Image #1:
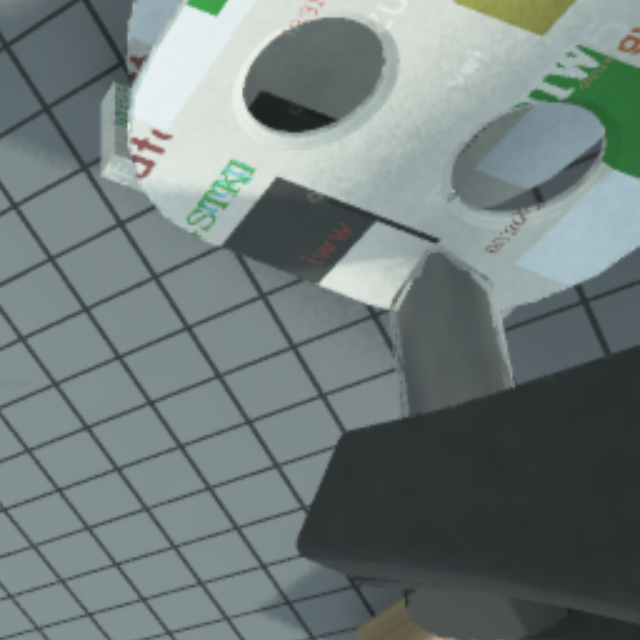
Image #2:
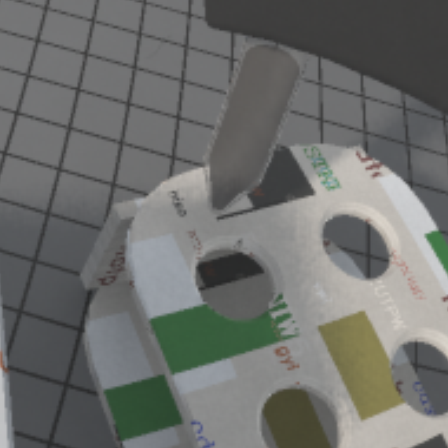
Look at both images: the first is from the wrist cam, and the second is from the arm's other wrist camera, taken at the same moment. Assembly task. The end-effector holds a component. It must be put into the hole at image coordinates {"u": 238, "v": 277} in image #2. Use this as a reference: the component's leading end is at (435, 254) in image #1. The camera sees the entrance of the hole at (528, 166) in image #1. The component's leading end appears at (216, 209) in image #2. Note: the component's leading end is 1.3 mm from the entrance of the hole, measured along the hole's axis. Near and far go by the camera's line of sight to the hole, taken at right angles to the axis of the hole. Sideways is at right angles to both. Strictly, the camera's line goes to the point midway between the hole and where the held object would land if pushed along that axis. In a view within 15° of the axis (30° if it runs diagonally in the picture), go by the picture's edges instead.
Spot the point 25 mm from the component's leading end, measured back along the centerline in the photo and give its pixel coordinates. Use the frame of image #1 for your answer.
(457, 408)

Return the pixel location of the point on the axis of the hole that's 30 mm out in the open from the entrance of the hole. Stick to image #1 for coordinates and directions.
(606, 329)

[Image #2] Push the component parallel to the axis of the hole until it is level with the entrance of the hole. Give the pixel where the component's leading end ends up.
(213, 214)

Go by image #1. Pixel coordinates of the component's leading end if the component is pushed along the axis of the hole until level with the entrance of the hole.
(433, 248)

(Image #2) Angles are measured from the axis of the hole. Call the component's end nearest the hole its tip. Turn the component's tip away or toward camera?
away

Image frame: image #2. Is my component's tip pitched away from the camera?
No.

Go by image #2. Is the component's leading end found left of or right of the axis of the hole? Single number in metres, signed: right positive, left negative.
-0.008

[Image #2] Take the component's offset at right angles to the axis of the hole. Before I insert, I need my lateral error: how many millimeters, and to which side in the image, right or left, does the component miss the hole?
8 mm, left

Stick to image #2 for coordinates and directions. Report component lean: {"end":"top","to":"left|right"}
{"end":"top","to":"left"}

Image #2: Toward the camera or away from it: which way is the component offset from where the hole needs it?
Away

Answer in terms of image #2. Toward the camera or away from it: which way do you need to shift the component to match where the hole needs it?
Toward
